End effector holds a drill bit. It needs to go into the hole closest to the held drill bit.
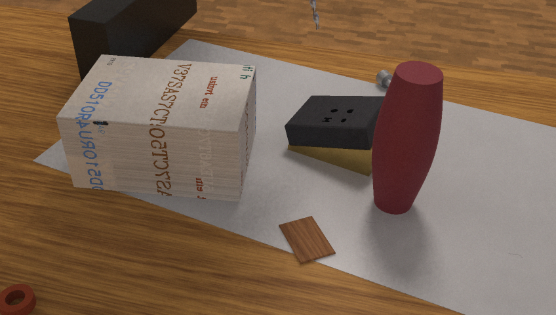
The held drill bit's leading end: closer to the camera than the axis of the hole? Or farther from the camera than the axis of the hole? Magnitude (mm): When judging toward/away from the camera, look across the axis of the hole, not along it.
0 mm
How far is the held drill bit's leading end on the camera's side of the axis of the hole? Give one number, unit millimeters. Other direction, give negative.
0
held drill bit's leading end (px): (318, 28)
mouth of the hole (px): (334, 110)
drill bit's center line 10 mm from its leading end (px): (315, 14)
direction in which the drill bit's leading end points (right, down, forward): [0.23, 0.84, 0.49]
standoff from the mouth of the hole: 66 mm
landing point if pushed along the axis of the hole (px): (334, 110)
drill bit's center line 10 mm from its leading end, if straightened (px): (315, 14)
